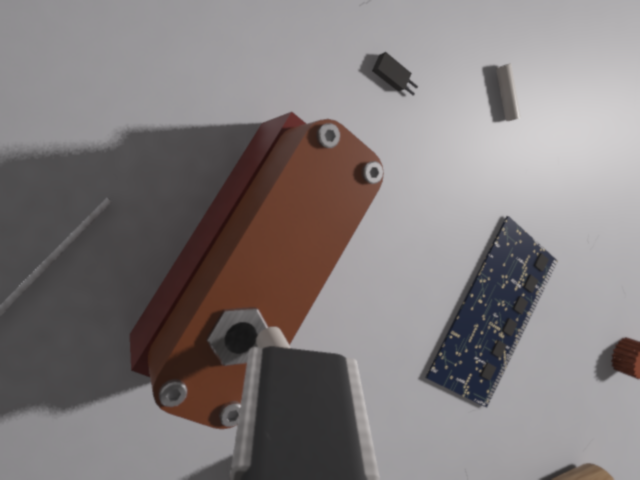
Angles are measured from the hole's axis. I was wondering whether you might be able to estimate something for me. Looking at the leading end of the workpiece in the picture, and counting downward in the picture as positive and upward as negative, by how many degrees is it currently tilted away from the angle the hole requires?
-20°
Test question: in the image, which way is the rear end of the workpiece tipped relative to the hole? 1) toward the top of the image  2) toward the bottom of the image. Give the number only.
2
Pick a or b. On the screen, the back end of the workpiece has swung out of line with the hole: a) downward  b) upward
a
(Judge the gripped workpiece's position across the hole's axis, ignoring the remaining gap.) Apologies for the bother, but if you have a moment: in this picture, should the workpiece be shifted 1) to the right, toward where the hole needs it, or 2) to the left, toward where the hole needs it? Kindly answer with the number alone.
2
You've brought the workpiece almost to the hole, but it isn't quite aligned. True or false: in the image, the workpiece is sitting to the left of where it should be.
False
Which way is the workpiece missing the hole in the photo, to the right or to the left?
It's missing it to the right.
